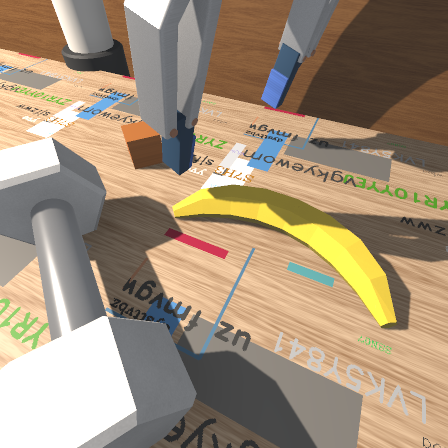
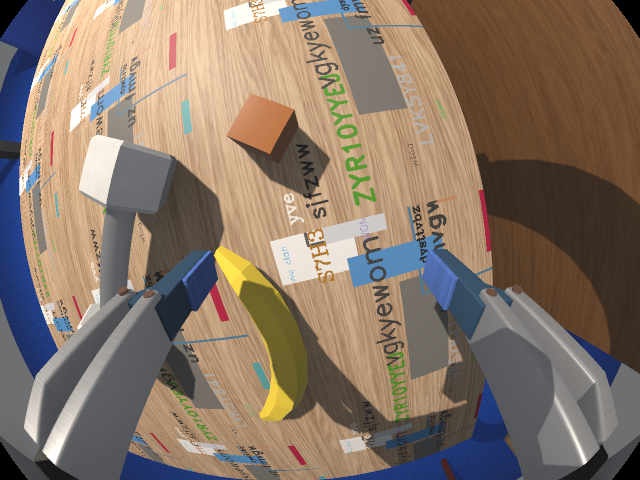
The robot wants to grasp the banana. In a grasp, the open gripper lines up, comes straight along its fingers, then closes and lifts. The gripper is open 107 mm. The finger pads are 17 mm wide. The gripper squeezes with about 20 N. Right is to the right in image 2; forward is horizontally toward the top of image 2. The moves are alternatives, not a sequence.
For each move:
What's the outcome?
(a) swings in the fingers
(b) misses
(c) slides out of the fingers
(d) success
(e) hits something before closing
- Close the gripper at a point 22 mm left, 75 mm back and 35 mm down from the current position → d
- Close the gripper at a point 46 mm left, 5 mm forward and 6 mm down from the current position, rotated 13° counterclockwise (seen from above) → b
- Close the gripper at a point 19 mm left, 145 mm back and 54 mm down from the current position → e
